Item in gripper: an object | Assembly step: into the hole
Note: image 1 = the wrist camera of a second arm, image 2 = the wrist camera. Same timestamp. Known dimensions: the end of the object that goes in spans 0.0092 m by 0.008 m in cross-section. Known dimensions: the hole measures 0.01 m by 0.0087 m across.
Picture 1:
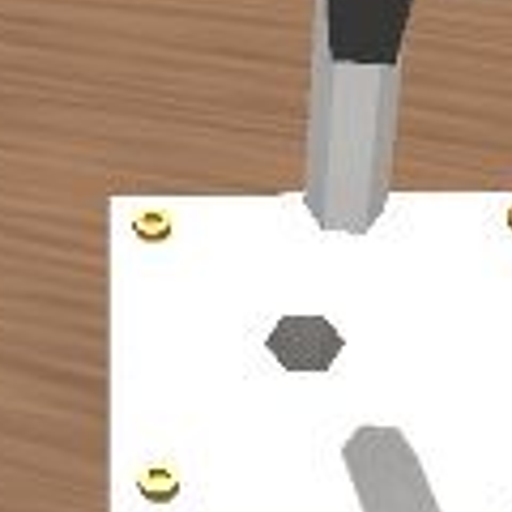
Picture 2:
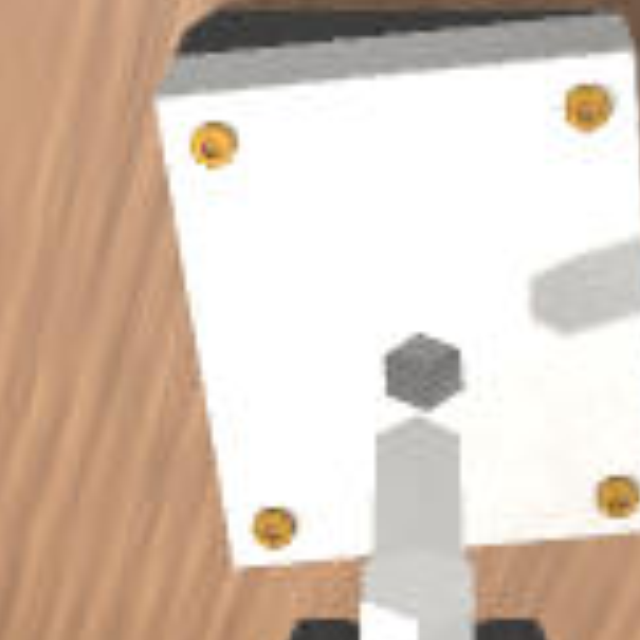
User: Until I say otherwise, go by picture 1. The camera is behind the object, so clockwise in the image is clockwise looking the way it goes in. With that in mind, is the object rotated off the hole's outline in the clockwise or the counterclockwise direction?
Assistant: It's rotated off in the clockwise direction.
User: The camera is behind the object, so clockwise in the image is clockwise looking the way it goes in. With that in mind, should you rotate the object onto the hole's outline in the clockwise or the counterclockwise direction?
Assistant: Rotate it in the counterclockwise direction.
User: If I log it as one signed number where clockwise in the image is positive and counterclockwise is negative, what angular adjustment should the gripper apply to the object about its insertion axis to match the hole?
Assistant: -6°
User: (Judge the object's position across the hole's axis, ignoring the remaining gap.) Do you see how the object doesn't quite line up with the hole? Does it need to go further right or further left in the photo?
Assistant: It needs to go further left.
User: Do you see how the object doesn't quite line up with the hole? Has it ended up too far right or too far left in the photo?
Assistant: It's ended up too far right.
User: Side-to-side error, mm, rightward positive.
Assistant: 3.4 mm
